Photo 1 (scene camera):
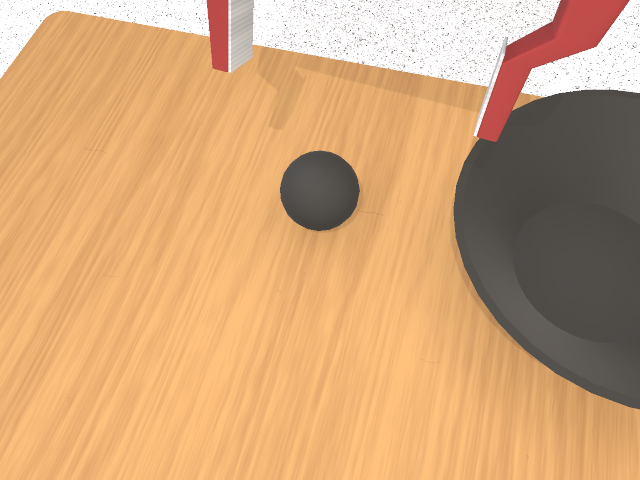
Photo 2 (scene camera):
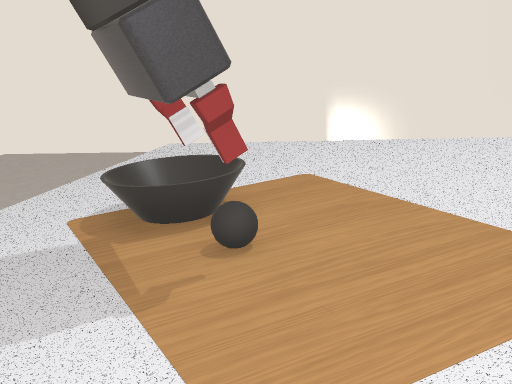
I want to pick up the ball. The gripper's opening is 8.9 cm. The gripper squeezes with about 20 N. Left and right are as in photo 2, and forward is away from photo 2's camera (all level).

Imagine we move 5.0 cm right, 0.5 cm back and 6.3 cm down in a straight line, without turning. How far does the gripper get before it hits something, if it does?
All the way
